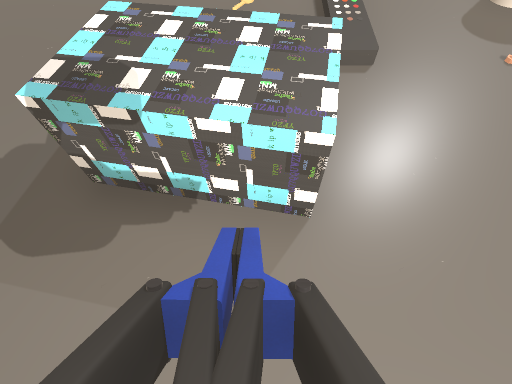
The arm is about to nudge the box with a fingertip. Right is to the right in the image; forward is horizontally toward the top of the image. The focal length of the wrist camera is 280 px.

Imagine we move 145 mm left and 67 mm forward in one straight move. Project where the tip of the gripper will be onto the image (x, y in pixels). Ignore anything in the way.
(3, 143)

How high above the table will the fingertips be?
73 mm

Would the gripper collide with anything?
No

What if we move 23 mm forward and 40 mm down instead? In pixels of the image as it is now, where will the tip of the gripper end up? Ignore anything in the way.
(246, 237)

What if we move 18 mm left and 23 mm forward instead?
(207, 205)
